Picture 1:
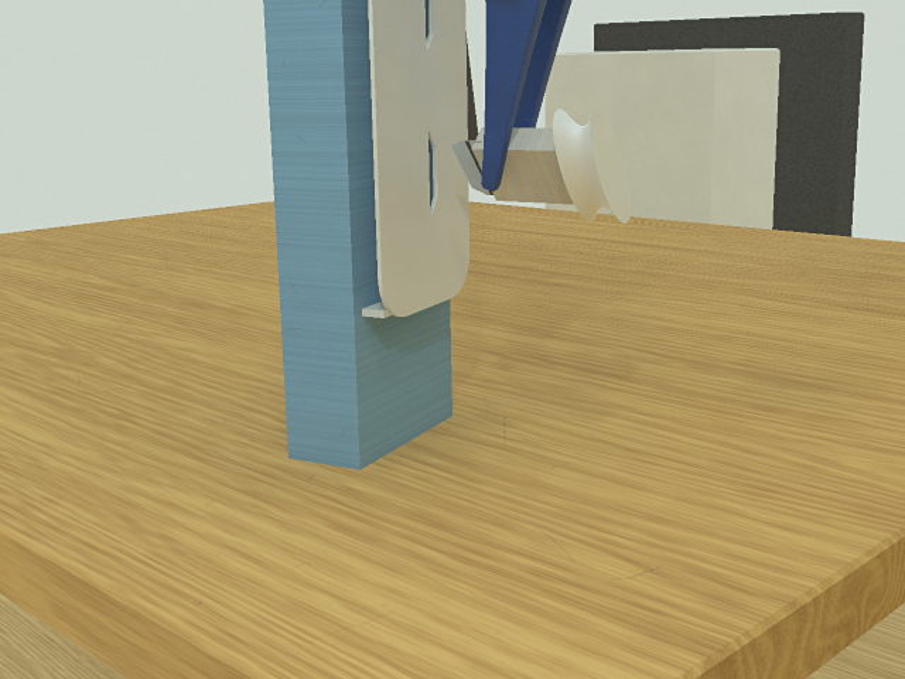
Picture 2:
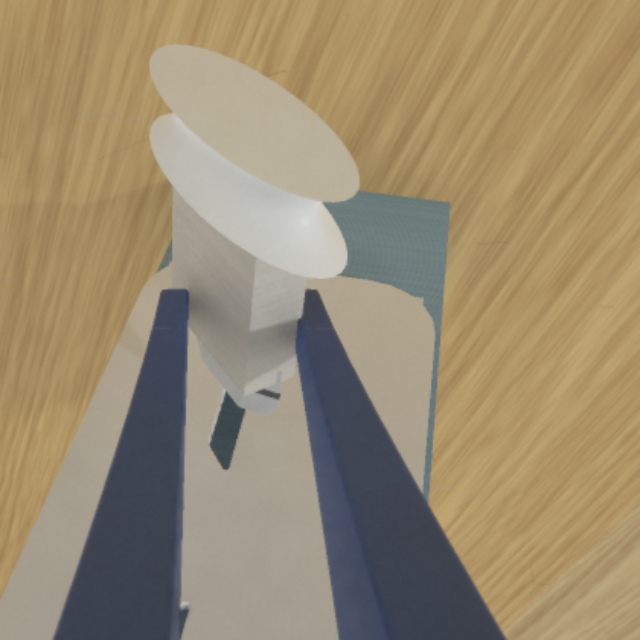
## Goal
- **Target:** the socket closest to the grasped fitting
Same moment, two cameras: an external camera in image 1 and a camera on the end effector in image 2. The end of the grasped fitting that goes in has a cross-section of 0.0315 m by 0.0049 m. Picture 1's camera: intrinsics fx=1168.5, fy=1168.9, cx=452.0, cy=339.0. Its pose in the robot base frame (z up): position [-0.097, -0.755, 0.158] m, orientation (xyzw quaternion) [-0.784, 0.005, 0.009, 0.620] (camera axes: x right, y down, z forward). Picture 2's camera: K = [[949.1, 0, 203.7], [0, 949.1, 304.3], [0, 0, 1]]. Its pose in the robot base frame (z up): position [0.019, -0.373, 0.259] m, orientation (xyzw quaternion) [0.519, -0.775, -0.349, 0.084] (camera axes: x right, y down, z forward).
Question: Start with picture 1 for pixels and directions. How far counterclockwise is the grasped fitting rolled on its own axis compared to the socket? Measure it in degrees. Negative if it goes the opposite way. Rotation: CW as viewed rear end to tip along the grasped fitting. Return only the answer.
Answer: +43
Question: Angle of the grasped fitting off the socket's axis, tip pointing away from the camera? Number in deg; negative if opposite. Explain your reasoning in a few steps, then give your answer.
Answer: Tip at [463, 163]
50 mm back along its center line: [578, 167]
If it were straight, that would be at [580, 166]
The difference has a component of 1.5 px towards the camera
At about 0.96 px/mm, that's 1.5 / 0.96 = 1.6 mm
Its rear end leans asin(1.6 / 50) = 2° that way, so its tip points away from the camera
So: +2
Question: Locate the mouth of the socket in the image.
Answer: [433, 172]
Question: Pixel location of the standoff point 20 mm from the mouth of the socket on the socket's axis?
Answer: [477, 173]
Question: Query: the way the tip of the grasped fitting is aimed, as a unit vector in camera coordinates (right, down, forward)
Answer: [-0.87, -0.10, 0.48]
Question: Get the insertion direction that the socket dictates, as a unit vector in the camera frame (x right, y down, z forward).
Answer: [-0.89, -0.09, 0.45]
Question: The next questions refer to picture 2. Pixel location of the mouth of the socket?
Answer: [231, 412]
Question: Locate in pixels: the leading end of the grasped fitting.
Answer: [227, 379]
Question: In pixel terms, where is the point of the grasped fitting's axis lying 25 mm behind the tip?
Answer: [233, 289]
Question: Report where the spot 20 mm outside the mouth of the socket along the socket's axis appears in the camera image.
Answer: [233, 346]
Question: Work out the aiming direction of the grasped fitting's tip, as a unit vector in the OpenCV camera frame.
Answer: [-0.03, 0.76, 0.65]
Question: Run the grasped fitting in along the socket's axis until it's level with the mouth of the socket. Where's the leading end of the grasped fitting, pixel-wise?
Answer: [226, 424]
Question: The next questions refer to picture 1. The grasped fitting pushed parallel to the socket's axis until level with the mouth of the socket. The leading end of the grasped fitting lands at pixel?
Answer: [433, 163]
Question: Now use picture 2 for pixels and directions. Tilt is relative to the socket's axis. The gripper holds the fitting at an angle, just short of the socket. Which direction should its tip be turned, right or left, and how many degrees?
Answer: Right, 2 degrees
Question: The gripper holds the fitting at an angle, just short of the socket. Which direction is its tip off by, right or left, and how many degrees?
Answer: Left, 2 degrees
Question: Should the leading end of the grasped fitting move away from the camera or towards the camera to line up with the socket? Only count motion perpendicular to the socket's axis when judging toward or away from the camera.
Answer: Away
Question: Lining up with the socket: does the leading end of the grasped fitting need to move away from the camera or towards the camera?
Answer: Away
